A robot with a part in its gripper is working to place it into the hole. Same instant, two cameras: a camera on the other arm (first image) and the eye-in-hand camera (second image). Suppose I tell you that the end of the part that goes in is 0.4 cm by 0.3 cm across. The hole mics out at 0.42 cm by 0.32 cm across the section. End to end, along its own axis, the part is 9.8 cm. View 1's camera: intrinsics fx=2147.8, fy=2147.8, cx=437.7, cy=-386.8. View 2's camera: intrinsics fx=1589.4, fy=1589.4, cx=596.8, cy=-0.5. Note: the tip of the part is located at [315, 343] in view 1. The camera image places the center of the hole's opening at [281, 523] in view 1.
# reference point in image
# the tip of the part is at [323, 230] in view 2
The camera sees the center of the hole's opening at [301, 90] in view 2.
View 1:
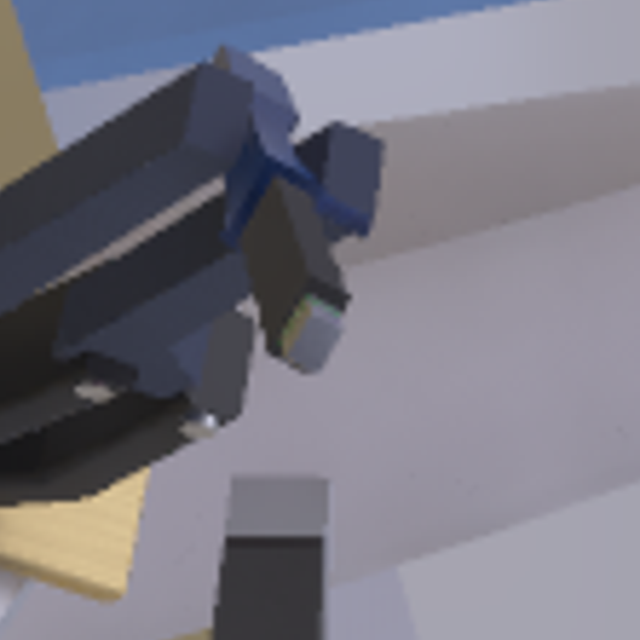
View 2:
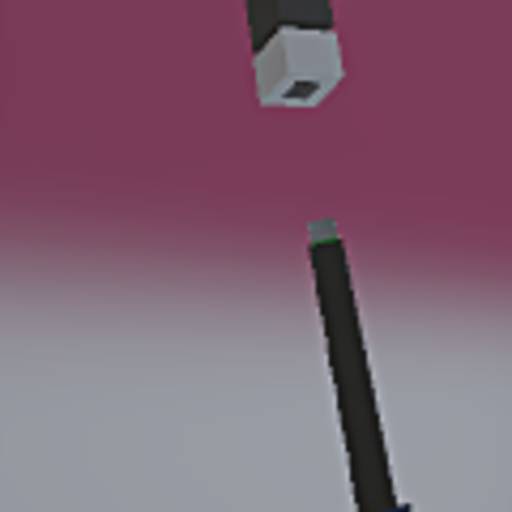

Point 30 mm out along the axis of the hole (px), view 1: [306, 263]
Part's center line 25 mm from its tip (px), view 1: [286, 253]
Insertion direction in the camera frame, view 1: [0.00, 0.31, -0.95]
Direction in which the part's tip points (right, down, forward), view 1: [0.16, -0.02, -0.99]
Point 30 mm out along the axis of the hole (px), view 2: [341, 345]
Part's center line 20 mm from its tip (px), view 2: [352, 376]
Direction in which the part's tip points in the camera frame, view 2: [-0.27, -0.63, 0.73]
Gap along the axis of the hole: 16 mm
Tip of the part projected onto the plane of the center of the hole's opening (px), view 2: [303, 101]
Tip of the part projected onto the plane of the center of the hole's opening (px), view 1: [302, 490]

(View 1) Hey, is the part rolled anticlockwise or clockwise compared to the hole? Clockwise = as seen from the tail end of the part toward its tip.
Anticlockwise

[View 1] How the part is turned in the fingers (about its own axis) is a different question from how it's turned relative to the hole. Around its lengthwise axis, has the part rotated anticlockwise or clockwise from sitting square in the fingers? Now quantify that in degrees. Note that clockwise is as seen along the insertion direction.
Unclear from this view: somewhere between 13° clockwise and 15° anticlockwise. I'd look again from closer, or from another side.

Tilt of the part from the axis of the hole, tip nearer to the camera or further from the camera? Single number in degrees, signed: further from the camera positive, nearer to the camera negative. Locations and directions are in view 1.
-20

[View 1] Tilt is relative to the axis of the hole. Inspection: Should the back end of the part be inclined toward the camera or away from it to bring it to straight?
The back end should be inclined 20° toward the camera.

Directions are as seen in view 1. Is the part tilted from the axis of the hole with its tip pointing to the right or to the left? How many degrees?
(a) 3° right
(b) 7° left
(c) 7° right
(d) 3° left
c

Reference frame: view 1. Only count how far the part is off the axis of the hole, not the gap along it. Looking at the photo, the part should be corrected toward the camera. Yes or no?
No

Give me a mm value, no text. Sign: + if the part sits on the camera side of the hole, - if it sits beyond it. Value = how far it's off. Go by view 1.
3

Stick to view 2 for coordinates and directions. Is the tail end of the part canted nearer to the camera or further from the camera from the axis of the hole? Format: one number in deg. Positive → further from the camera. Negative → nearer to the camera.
-21

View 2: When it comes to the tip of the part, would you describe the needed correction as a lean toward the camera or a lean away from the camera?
Toward
